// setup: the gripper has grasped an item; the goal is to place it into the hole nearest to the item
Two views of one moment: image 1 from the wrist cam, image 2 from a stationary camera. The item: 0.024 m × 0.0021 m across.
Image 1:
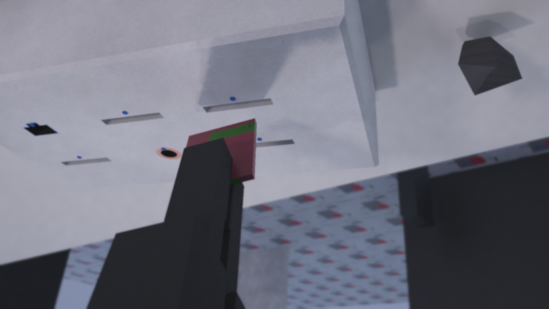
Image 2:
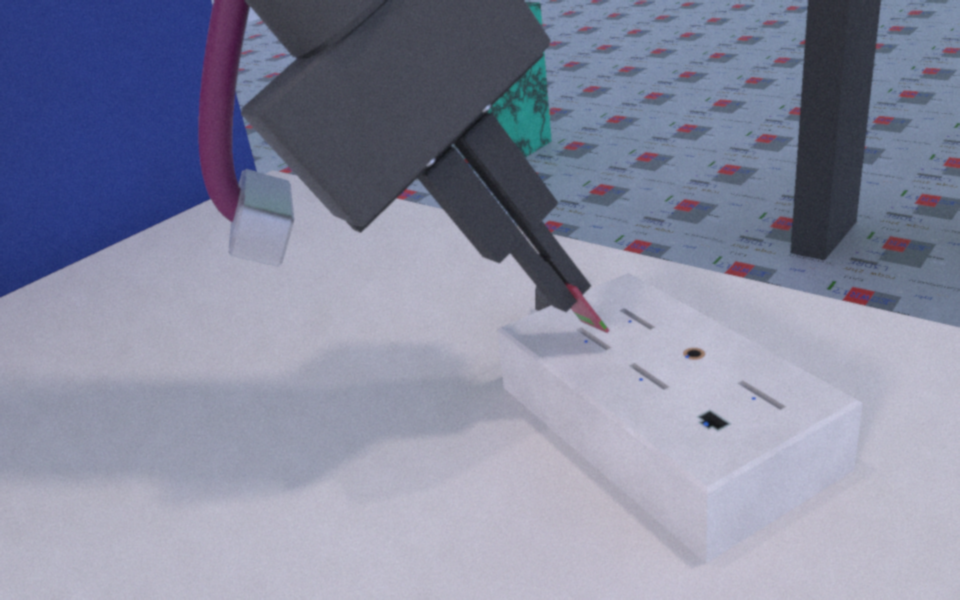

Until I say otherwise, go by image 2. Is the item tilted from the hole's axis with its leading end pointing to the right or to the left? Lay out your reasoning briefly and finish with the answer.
Leading end at (595, 326)
10 mm back along its center line: (585, 313)
If it were straight, that would be at (594, 309)
The difference has a component of 9.5 px to the left
At about 2.01 px/mm, that's 9.5 / 2.01 = 4.7 mm
Its rear end leans asin(4.7 / 10) = 28° that way, so its leading end points to the right
So: right

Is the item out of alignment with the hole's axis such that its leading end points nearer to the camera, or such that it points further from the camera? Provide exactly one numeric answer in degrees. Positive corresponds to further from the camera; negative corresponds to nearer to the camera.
6

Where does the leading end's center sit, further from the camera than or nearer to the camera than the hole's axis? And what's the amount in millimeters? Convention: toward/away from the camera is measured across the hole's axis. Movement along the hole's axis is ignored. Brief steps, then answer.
Image 2: leading end at (595, 326), hole at (593, 338)
Image 1: leading end at (222, 129), hole at (237, 105)
Let g be the gap along the axis, d the offset away from image 2's camera, and s the offset to the right in image 2
s ≈ 1.4 mm
In image 2 it looks 6.1 mm out along the axis: 0.83 g + 0.55 d = 6.1
In image 1 it looks -4.2 mm across the axis (right is positive): 0.98 d - 0.19 s = -4.2
Solving: g = 10.0 mm, d = -4.0 mm
So: nearer, 4.0 mm
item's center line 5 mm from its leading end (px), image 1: (221, 136)
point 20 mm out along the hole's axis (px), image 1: (231, 155)
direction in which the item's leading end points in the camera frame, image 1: [-0.01, -0.56, 0.83]
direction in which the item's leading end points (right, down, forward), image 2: [0.58, 0.68, 0.45]
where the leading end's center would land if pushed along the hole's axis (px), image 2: (596, 342)
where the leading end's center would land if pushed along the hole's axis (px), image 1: (225, 105)
